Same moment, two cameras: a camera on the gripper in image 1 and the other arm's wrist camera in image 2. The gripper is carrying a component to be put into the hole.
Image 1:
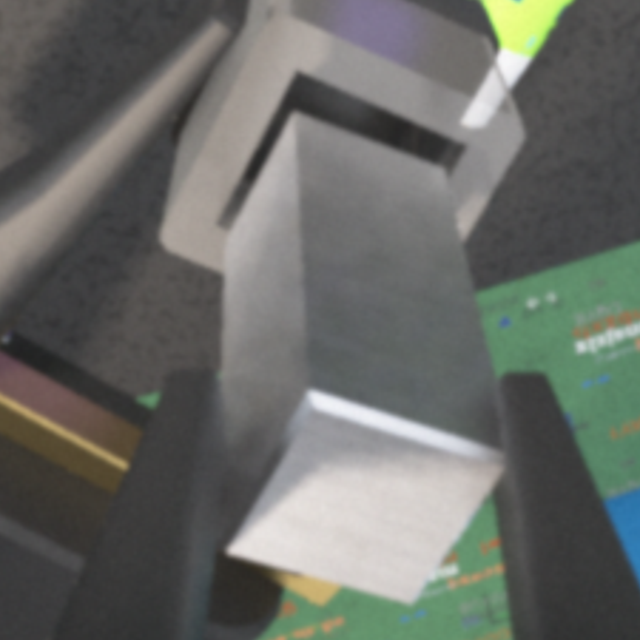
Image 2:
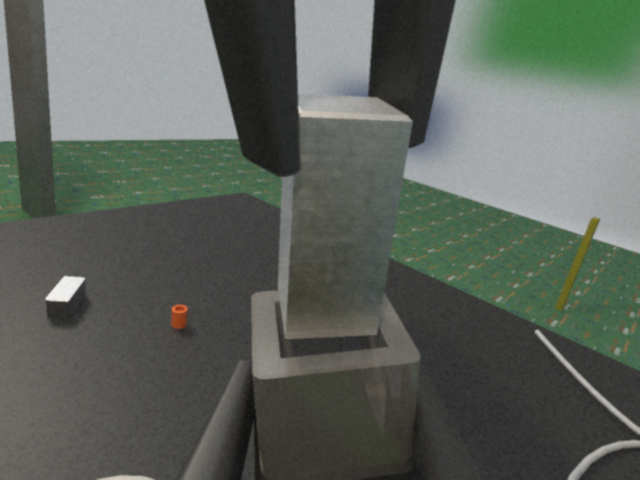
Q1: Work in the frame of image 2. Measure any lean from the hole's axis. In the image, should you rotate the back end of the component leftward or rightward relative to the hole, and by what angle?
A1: Leftward, 5°

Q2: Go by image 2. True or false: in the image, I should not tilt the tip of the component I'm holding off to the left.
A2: True

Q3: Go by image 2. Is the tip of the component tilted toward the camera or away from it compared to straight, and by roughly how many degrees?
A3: Away from the camera, 4°

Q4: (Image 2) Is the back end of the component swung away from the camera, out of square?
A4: No

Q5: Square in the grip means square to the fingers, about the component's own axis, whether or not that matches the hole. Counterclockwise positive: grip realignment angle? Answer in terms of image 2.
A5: +26°

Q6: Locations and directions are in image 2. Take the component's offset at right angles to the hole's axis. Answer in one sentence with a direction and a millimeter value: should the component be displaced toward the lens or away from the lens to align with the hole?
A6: It should be displaced 0.7 mm away from the lens.
